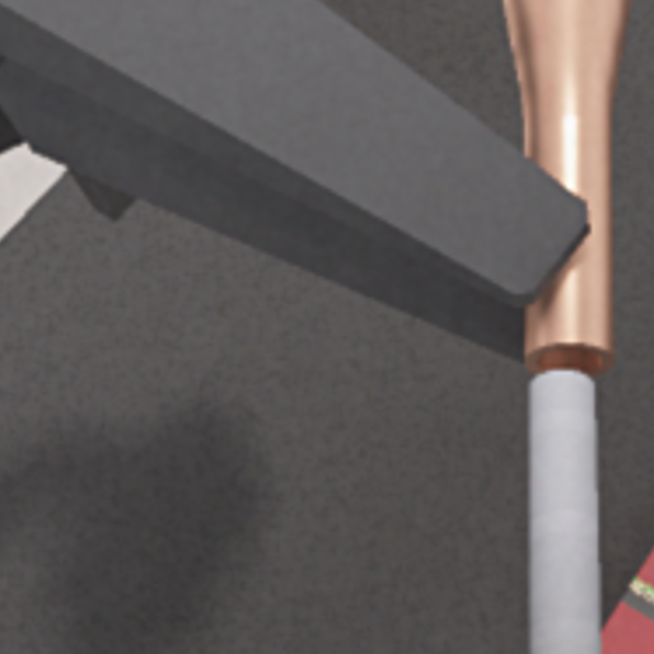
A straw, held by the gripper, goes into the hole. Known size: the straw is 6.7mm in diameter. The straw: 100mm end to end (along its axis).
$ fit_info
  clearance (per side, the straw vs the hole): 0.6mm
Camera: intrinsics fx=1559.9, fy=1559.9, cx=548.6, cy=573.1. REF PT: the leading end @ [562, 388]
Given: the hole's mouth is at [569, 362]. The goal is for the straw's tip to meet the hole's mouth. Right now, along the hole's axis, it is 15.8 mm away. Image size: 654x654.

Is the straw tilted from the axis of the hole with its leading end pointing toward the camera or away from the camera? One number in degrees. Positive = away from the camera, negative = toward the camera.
7.9
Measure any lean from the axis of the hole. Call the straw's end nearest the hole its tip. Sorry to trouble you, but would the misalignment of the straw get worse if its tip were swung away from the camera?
Yes
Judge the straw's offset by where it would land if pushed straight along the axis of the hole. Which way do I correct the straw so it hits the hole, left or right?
right
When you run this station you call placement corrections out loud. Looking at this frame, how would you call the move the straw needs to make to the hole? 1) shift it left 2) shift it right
2
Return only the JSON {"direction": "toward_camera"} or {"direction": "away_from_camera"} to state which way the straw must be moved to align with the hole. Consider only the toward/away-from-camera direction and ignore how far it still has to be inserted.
{"direction": "away_from_camera"}
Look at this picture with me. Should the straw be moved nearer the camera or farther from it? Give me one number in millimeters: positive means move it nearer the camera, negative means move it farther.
-28 mm
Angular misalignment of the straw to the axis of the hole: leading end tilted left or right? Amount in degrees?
0.5° left
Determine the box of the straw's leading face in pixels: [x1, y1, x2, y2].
[529, 370, 594, 404]
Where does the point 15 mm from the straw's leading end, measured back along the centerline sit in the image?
[563, 518]
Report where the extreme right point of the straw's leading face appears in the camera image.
[594, 387]
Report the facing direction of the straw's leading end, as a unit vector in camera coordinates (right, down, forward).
[-0.01, -0.91, 0.42]
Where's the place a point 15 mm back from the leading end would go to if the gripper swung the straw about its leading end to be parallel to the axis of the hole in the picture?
[562, 526]
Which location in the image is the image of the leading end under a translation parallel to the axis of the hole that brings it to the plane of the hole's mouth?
[561, 250]
